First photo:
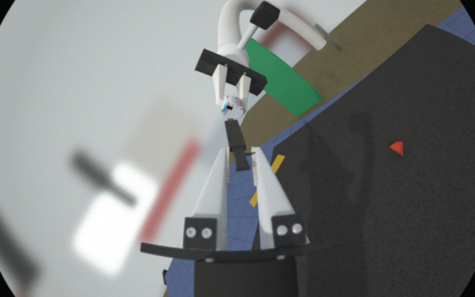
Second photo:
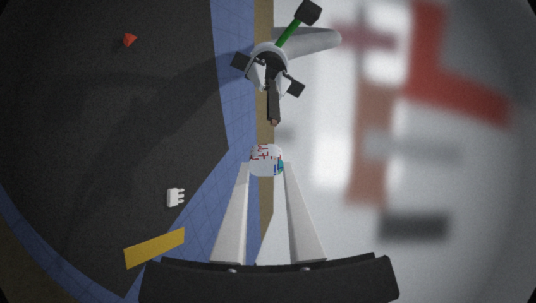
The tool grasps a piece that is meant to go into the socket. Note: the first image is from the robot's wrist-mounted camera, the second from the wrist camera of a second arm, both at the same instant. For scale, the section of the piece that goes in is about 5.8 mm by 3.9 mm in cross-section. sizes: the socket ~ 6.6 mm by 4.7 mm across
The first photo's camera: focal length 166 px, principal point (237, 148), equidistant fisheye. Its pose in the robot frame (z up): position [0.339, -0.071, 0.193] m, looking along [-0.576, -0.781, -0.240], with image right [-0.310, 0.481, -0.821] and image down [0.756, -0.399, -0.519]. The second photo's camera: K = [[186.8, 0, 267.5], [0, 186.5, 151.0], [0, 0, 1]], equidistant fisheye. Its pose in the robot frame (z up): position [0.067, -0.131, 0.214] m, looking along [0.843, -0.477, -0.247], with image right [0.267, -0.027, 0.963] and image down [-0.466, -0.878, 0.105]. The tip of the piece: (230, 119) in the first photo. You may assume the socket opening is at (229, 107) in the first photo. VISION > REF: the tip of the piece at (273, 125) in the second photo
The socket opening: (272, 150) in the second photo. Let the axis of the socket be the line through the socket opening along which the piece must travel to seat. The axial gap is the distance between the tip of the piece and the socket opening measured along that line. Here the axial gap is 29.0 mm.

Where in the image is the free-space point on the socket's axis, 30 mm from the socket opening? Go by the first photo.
(229, 125)

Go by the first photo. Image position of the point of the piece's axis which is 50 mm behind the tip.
(238, 149)

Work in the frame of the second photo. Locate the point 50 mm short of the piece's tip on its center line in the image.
(272, 91)

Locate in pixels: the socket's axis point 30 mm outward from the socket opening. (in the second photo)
(271, 130)

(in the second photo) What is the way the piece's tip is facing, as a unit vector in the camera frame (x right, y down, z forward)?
[0.01, 0.83, -0.55]

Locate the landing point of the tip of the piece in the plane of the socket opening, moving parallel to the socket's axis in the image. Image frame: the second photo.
(275, 143)

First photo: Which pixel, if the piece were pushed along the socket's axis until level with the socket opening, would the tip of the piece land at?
(230, 102)

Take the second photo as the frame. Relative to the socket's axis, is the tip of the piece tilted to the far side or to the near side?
Far side

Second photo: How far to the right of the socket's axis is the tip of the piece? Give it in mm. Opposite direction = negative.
2.8

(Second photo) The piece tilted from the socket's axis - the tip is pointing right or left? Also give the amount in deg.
Left, 2°

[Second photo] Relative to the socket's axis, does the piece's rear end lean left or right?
Right

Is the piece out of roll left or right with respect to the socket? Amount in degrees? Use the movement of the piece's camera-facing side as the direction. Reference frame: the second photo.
Unclear from this view: somewhere between 9° right and 52° right. I'd look again from closer, or from another side.

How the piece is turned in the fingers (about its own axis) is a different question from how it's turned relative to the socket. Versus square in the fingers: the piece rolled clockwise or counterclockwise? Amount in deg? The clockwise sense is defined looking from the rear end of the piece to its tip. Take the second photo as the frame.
Hard to tell from this view: probably between 28° clockwise and 15° counterclockwise. I'd look again from closer, or from another side.

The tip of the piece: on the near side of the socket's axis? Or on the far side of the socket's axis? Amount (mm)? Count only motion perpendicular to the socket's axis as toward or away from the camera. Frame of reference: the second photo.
Near side, 6.7 mm

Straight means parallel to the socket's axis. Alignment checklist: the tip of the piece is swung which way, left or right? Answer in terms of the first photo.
left
